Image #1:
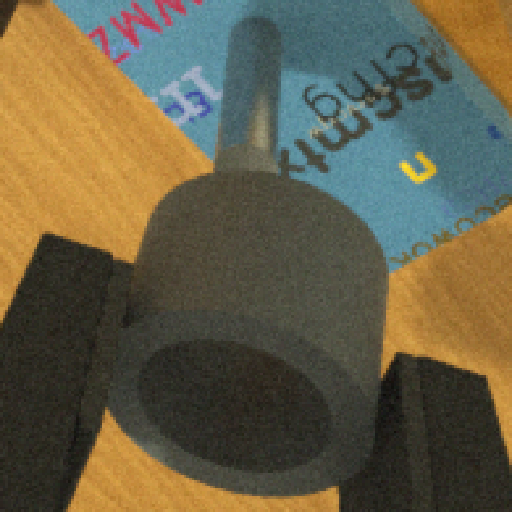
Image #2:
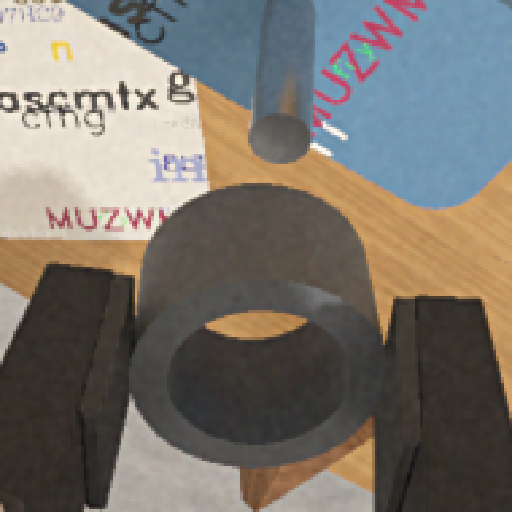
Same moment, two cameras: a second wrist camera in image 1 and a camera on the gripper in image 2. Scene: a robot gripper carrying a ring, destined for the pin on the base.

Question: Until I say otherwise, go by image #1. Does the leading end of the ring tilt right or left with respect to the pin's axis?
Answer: Right
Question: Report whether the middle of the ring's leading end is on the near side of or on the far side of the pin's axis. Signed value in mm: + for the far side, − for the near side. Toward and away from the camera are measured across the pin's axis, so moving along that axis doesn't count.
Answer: -4.2
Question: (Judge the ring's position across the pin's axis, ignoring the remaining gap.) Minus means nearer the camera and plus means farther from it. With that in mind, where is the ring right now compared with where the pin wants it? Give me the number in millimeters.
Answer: -4.2 mm
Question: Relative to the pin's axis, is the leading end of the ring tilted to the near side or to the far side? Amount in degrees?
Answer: 6° to the near side
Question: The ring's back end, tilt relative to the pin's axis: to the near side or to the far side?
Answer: Far side
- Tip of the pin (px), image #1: (245, 170)
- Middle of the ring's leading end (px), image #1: (264, 260)
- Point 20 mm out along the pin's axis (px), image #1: (236, 286)
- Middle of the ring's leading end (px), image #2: (254, 277)
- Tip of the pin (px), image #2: (279, 139)
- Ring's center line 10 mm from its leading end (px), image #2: (256, 332)
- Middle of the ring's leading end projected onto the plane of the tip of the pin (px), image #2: (265, 167)
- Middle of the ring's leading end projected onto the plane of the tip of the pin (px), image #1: (269, 144)
